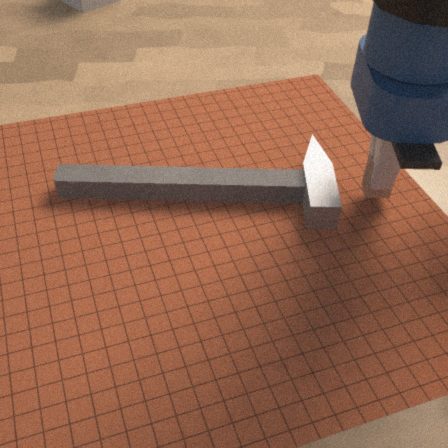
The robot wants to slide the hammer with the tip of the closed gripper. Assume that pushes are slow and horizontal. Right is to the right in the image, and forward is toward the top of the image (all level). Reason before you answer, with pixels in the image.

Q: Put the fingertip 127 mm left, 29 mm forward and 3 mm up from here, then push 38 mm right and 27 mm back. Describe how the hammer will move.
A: Center of mass: (300, 186)
Path: (207, 160) to (257, 183)
Looking along the push, its line passes 16 mm right of the center of mass.
Pushing on the right turns it counterclockwise.
Answer: It slides, and turns counterclockwise by about 20° (seen from above).
